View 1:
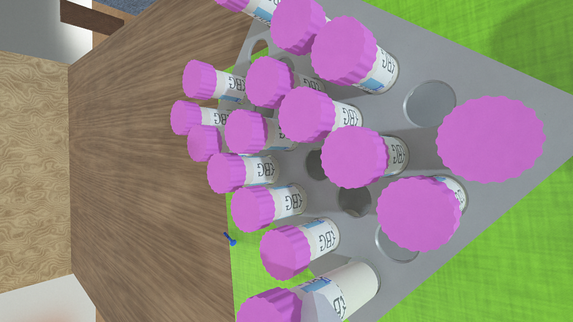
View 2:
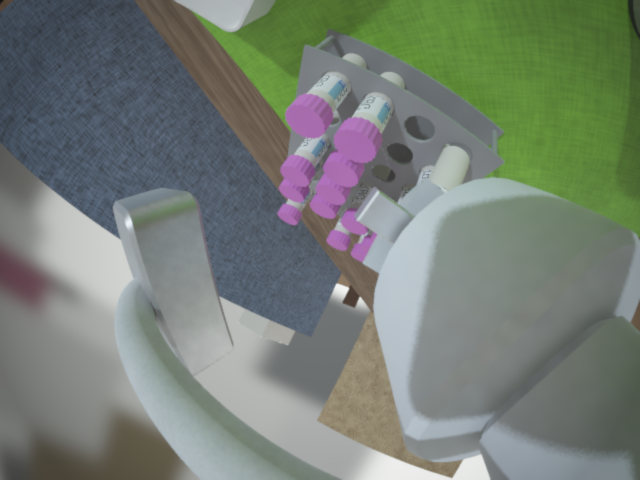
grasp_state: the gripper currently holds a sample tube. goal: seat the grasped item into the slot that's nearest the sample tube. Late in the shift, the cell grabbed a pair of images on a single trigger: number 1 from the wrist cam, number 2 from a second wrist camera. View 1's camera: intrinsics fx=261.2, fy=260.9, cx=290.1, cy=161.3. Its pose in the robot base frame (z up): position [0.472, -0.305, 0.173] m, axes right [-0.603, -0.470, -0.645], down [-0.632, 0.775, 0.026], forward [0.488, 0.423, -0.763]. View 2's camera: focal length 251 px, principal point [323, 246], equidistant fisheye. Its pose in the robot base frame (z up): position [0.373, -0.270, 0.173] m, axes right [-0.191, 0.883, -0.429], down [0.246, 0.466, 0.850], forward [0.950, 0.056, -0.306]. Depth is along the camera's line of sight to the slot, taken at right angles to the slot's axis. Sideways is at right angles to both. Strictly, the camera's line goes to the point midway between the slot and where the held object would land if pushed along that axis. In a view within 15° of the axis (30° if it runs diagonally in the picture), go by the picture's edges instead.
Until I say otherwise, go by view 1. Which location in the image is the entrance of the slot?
[361, 276]

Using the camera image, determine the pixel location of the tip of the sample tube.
[360, 280]

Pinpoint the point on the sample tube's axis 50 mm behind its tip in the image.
[309, 310]

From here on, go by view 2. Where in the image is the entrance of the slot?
[456, 154]

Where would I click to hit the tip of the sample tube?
[455, 157]

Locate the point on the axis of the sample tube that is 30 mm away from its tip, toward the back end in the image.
[442, 187]

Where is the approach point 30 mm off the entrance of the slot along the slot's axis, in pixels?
[450, 186]

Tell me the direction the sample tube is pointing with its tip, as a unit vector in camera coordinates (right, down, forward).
[0.55, -0.79, 0.25]

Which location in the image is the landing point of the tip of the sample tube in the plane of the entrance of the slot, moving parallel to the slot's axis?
[456, 153]

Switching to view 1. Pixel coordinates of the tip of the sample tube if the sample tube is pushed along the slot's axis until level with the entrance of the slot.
[363, 277]

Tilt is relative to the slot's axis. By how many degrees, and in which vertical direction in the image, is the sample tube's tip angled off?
3.9° down

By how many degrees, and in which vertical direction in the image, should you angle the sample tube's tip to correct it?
3.9° up

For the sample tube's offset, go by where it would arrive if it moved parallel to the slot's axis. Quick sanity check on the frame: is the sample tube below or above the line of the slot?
Below

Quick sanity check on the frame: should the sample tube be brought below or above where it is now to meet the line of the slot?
Above

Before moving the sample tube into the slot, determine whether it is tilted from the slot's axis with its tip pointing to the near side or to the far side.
Far side

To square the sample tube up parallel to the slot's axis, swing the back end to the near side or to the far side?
Far side

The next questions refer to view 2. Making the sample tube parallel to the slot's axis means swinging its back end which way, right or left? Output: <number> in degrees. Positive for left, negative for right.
-8.3
